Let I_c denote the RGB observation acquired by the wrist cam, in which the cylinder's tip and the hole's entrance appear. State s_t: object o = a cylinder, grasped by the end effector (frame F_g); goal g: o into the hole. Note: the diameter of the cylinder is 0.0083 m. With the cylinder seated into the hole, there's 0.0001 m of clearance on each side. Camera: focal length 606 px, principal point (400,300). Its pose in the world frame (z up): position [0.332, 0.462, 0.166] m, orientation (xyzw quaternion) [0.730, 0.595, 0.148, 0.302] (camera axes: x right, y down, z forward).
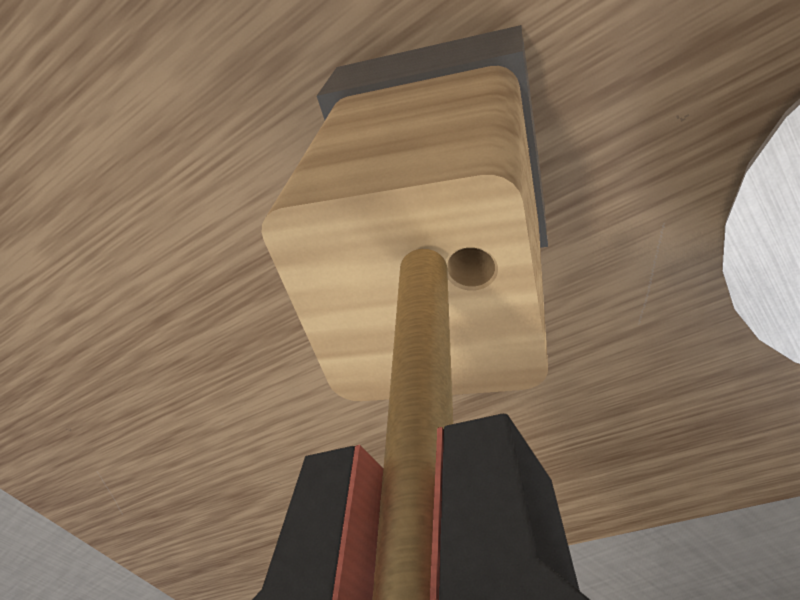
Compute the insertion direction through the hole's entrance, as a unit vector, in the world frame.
[0.00, 0.00, -1.00]
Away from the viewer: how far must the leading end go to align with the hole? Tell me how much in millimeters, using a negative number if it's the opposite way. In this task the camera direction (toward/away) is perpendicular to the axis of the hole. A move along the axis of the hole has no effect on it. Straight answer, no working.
+0.9
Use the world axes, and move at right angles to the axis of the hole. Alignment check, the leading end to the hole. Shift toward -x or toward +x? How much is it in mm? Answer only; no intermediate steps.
+x, 3.4 mm
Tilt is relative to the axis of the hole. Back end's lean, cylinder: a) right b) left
a
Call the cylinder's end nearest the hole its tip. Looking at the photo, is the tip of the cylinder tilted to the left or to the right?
To the left.
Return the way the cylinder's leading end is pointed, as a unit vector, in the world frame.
[0.04, -0.11, -0.99]
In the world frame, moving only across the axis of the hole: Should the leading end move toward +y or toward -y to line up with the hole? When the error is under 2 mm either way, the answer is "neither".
+y
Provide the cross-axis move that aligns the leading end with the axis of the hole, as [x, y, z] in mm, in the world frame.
[3.4, 7.5, 0.0]
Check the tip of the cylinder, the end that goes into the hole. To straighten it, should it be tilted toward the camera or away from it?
Toward the camera
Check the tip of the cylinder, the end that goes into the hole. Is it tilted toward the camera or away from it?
Away from it
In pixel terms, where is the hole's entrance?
(470,269)
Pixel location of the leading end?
(423,269)
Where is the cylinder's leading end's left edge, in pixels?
(400,267)
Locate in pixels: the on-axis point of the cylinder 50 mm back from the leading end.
(418,517)
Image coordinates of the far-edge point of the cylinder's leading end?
(421,288)
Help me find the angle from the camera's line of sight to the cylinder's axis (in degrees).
32 degrees
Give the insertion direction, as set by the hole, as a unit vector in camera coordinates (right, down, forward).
[0.14, -0.62, 0.77]
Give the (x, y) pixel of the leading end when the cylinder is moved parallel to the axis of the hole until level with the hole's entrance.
(425,258)
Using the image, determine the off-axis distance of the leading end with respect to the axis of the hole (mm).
8.3 mm
